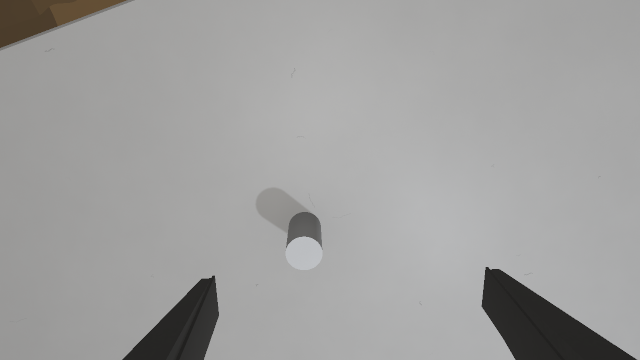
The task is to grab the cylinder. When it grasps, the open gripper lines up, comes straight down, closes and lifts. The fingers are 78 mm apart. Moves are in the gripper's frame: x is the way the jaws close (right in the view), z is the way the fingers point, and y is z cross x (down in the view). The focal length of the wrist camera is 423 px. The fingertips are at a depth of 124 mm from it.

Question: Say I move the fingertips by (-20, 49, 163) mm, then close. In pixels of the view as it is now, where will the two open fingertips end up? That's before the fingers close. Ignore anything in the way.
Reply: (244, 229) and (356, 225)

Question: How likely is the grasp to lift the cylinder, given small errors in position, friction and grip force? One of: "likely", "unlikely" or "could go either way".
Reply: likely
